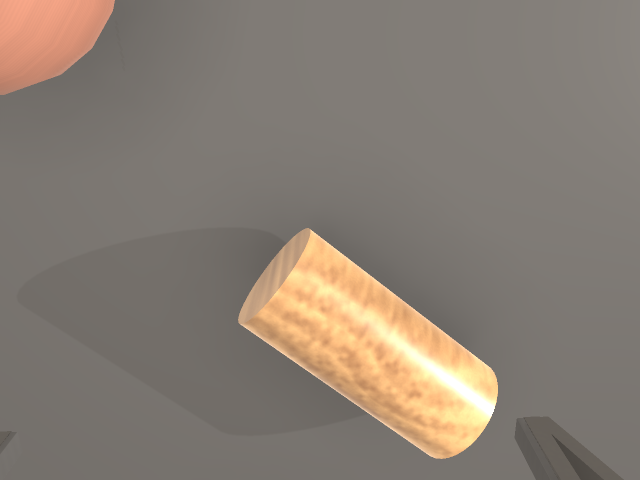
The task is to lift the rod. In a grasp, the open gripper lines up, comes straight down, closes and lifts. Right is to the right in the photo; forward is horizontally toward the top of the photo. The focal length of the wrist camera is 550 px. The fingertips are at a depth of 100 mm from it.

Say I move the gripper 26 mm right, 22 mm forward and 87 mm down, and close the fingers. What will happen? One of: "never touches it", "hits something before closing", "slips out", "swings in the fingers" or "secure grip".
never touches it

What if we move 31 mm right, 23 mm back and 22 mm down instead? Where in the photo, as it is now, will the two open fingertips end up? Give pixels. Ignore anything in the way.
[219, 455] and [601, 445]
